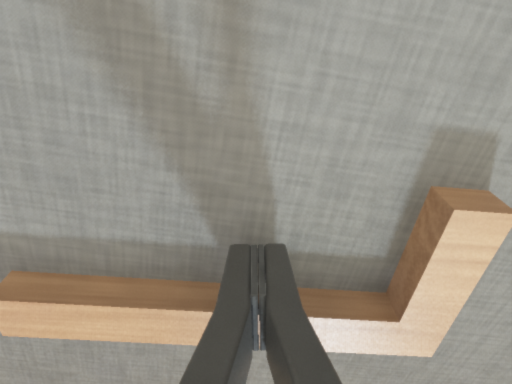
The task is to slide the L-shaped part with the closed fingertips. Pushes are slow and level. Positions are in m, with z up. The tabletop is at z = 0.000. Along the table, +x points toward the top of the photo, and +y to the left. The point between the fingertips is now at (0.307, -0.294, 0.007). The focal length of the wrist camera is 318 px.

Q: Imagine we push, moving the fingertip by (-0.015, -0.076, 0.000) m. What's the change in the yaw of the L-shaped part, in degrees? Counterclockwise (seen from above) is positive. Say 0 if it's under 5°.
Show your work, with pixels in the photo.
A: The push goes from (258, 272) to (503, 308).
In the photo, it goes mostly right.
The center of mass is at (272, 303).
The push's line passes above the center of mass.
Pushing right, above the center of mass, turns it clockwise.
Answer: -7
